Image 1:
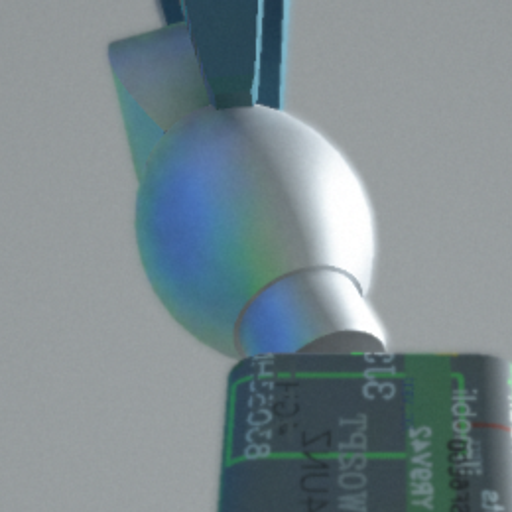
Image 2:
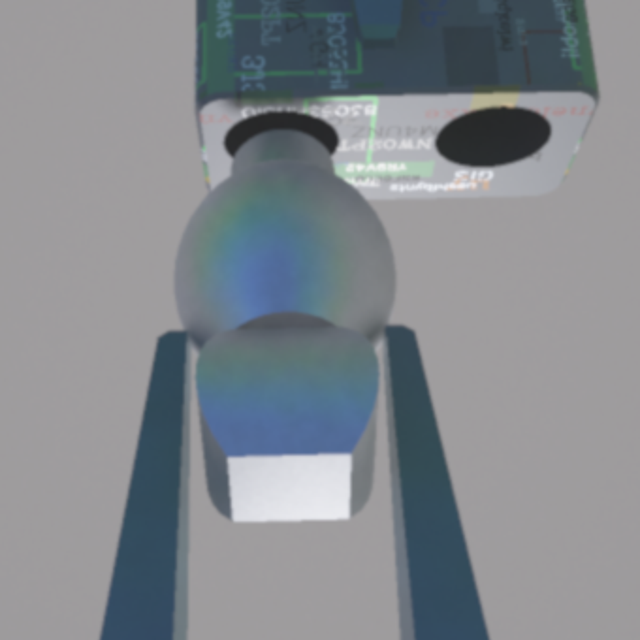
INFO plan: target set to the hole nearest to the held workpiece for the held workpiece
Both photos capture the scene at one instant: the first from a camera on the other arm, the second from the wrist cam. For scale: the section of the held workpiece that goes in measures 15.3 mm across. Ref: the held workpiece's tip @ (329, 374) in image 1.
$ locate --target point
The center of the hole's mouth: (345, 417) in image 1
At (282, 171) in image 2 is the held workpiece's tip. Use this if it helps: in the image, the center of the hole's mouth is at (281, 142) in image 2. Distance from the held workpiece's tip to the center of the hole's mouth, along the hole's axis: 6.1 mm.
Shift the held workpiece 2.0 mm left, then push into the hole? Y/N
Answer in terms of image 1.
No. That move goes the wrong way. Tilt the held workpiece's tail end 24.1 deg right, pivoting on its tip. Shift the held workpiece 2.0 mm right. Then push it straight in.
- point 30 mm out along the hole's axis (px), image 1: (348, 222)
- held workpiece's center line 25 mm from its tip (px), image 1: (251, 229)
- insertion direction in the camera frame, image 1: [0.00, 0.87, -0.50]
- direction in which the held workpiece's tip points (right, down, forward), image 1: [0.41, 0.79, -0.46]
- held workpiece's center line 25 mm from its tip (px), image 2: (285, 284)
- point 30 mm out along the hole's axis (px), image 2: (285, 328)
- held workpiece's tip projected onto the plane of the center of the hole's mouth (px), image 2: (281, 135)
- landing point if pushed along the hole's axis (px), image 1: (328, 417)
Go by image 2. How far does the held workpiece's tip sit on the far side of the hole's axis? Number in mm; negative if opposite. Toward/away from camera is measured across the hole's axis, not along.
-2.0
